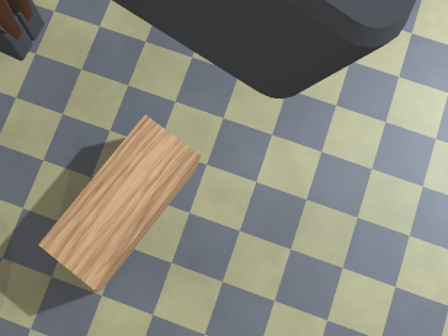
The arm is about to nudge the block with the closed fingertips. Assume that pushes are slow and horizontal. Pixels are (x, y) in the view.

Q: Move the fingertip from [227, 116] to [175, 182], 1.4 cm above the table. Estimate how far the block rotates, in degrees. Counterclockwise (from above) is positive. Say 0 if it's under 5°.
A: -7
